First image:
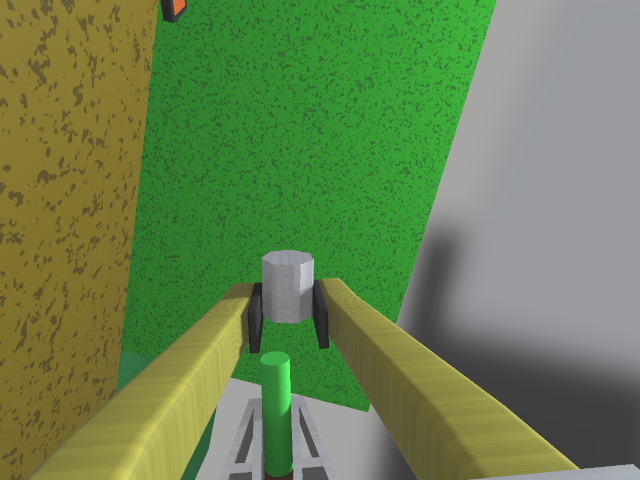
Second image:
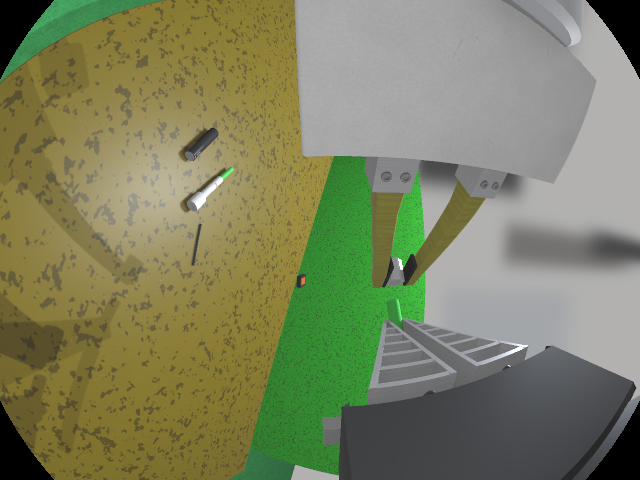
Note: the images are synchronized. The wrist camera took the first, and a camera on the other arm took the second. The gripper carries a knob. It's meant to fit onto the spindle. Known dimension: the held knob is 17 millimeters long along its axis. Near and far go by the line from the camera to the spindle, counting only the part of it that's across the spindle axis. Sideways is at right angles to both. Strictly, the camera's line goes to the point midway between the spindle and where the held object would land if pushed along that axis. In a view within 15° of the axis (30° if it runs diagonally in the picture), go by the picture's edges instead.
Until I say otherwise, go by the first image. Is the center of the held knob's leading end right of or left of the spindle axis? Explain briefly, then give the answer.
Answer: Leading end at (287, 313), spindle at (274, 358)
Gap along the axis ≈ 14.5 mm
Pushed straight on, it lands at (288, 358)
Its miss has a component of 14.1 px right
Scale that way ≈ 3.32 px/mm
Offset = 14.1 / 3.32 = 4.2 mm
Answer: Right
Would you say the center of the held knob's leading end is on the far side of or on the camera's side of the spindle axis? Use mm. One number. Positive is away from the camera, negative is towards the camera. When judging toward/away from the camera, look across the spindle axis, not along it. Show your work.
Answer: The first image: leading end at (287, 313), spindle at (274, 358)
The second image: leading end at (394, 282), spindle at (392, 301)
Let g be the gap along the axis, d the offset away from the first image's camera, and s the offset to the right in the first image
s ≈ 4.2 mm
In the first image it looks 12.5 mm out along the axis: 0.89 g + 0.45 d - 0.01 s = 12.5
In the second image it looks 13.3 mm out along the axis: 0.93 g - 0.34 d - 0.12 s = 13.3
Solving: g = 14.5 mm, d = -0.9 mm
Answer: -0.9
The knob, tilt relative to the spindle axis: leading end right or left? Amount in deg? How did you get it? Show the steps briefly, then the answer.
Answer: Leading end at (287, 313)
10 mm back along its center line: (287, 281)
If it were straight, that would be at (286, 280)
The difference has a component of 1.3 px right
At about 3.46 px/mm, that's 1.3 / 3.46 = 0.4 mm
Its rear end leans asin(0.4 / 10) = 2° that way, so its leading end points left
Answer: Left, 2°
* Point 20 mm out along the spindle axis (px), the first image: (272, 295)
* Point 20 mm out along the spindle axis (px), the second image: (388, 277)
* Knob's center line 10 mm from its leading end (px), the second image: (393, 270)
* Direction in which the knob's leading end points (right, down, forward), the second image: [-0.03, 0.82, -0.57]
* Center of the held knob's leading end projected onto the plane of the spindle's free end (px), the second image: (398, 300)
